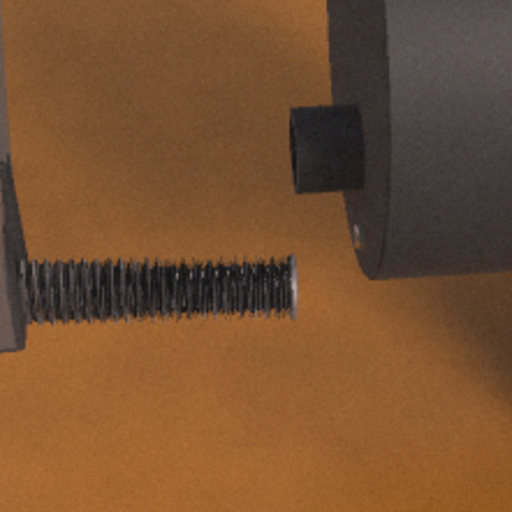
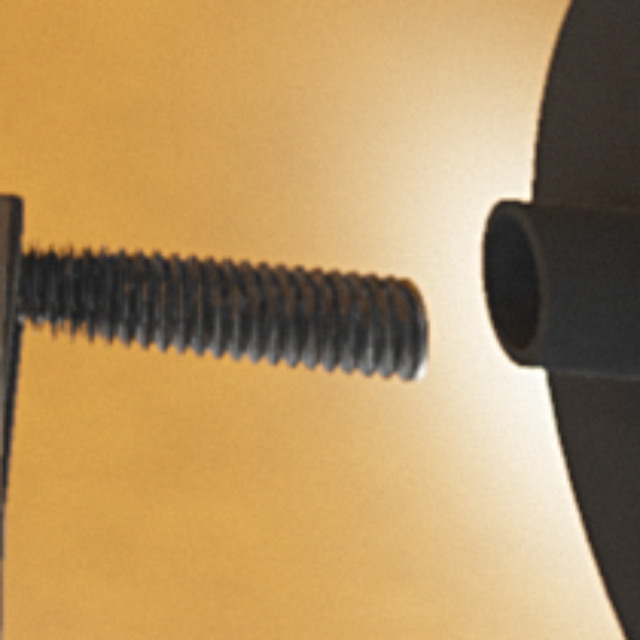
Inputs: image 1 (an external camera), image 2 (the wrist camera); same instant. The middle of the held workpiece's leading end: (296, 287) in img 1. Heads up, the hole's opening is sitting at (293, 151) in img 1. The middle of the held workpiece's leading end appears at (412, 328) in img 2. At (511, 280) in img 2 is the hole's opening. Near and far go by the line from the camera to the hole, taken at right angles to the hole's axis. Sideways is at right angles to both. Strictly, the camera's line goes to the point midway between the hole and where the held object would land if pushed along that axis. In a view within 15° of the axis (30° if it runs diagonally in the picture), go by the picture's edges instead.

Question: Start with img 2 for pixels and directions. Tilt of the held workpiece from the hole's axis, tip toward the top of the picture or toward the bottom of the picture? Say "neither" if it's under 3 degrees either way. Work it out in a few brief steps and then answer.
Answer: Tip at (412, 328)
30 mm back along its center line: (160, 300)
If it were straight, that would be at (159, 303)
The difference has a component of 3.5 px toward the top of the picture
At about 8.84 px/mm, that's 3.5 / 8.84 = 0.4 mm
Its back end leans asin(0.4 / 30) = 1° that way, so its tip points toward the bottom of the picture
Answer: neither
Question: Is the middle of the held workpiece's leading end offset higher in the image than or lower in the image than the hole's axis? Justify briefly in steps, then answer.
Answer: Tip at (412, 328), hole at (511, 280)
Gap along the axis ≈ 1.9 mm
Pushed straight in, it lands at (429, 330)
Its miss has a component of 58.1 px toward the bottom of the picture
Scale that way ≈ 10.0 px/mm
Offset = 58.1 / 10.0 = 5.8 mm
Answer: Lower
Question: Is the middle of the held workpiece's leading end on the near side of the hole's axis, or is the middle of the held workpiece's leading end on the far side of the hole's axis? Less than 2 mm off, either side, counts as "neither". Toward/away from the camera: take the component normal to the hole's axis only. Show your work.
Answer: Img 2: tip at (412, 328), hole at (511, 280)
Img 1: tip at (296, 287), hole at (293, 151)
Let g be the gap along the axis, d the offset away from img 2's camera, and s the offset downward in img 2
s ≈ 5.8 mm
In img 2 it looks 11.0 mm out along the axis: 0.93 g + 0.37 d - 0.01 s = 11.0
In img 1 it looks 23.4 mm across the axis (down is positive): 0.98 d - 0.22 s = 23.4
Solving: g = 1.9 mm, d = 25.2 mm
Answer: Far side
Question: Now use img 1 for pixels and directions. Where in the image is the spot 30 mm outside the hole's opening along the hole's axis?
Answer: (127, 162)
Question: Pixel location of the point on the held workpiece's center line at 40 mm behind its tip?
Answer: (64, 291)
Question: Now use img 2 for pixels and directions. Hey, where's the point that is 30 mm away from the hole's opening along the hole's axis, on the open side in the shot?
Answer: (201, 251)
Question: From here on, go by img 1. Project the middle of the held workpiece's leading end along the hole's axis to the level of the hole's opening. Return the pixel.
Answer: (307, 286)
